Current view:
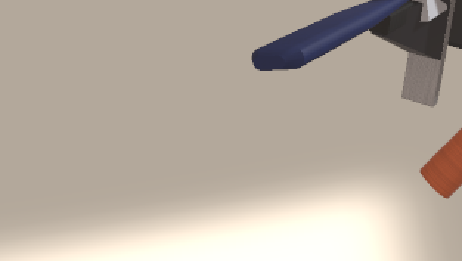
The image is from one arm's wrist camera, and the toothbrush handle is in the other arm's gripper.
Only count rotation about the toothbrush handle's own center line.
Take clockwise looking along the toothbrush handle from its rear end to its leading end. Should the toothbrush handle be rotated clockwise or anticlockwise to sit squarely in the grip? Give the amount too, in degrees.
18° anticlockwise
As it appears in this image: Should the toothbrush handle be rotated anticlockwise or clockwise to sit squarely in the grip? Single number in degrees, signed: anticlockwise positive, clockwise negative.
-18
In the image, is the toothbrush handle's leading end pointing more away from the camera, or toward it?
Toward
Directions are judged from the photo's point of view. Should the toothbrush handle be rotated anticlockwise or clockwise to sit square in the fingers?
Clockwise
